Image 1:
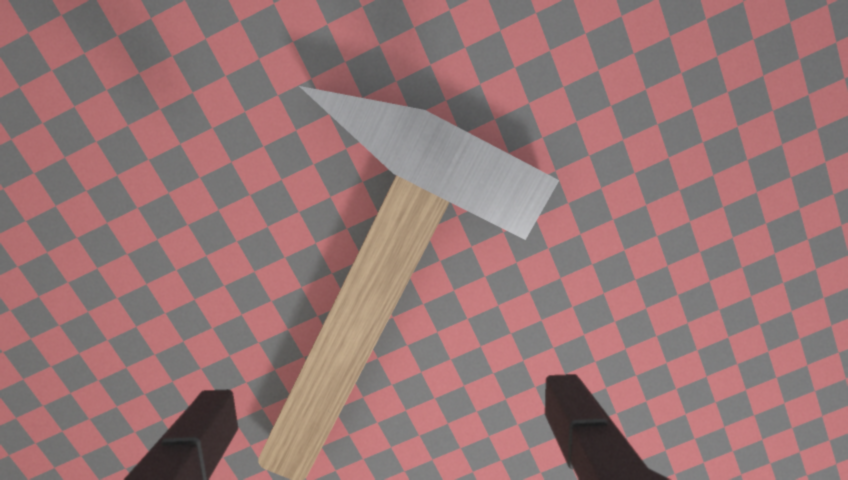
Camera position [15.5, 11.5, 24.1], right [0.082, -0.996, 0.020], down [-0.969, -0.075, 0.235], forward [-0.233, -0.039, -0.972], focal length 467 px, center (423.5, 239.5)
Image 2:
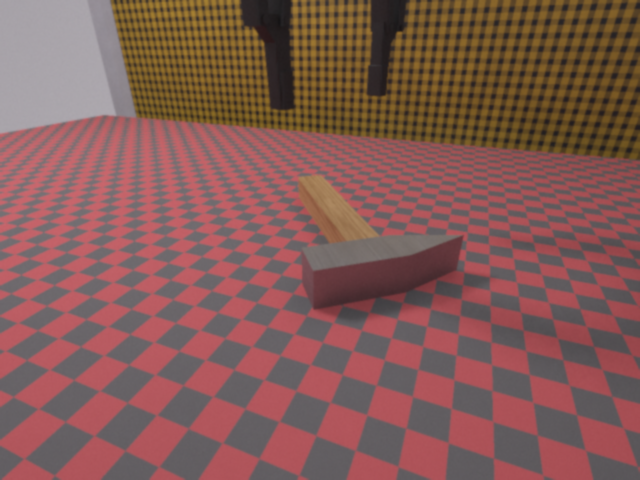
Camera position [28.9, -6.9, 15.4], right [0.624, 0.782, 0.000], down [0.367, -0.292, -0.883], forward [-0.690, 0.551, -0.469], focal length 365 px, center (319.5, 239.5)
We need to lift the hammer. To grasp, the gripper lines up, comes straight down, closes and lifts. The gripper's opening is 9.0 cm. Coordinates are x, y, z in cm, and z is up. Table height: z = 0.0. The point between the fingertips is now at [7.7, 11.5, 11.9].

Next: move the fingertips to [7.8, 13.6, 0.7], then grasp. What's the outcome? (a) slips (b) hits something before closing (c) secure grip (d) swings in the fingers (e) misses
d
